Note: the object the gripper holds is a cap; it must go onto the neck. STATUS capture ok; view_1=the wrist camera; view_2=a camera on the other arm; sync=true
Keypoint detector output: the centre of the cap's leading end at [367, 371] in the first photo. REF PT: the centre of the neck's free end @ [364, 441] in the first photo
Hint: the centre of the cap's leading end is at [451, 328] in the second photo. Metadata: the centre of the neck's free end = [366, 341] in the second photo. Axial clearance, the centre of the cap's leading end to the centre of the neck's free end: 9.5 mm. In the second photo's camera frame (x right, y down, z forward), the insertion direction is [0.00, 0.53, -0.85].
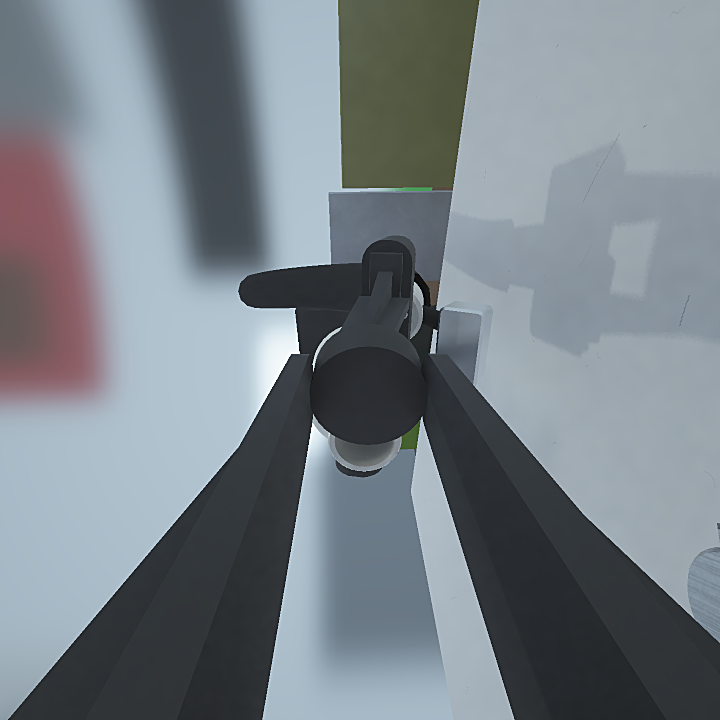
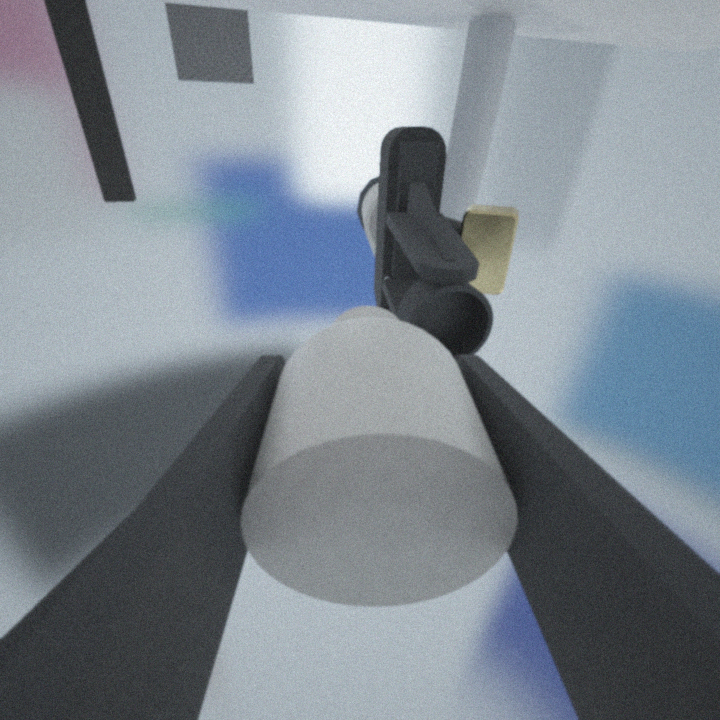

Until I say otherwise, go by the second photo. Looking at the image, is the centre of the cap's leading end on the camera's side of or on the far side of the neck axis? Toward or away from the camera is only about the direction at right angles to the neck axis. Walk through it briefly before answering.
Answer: The second photo: leading end at [451, 328], neck at [366, 341]
The first photo: leading end at [367, 371], neck at [364, 441]
Let g be the gap along the axis, d the offset away from the second photo's camera, and s the offset to the right in the second photo
s ≈ 26.5 mm
In the second photo it looks 2.5 mm out along the axis: 0.48 g - 0.85 d + 0.2 s = 2.5
In the first photo it looks 2.3 mm across the axis (right is positive): -0.92 d + 0.39 s = 2.3
Solving: g = 9.6 mm, d = 8.7 mm
So: Far side
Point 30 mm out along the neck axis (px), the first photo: [370, 504]
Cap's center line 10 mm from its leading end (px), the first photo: [368, 391]
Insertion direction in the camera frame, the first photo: [-0.02, -0.34, 0.94]
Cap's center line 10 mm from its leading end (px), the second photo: [440, 316]
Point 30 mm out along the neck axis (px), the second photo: [364, 302]
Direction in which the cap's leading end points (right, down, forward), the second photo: [0.16, 0.49, -0.86]
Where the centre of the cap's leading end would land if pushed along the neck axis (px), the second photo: [457, 342]
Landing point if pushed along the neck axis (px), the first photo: [365, 360]
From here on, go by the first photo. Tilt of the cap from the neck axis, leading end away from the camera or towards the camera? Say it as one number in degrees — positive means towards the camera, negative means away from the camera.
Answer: 9
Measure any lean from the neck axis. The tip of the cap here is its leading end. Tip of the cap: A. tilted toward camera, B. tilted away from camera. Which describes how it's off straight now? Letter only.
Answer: A
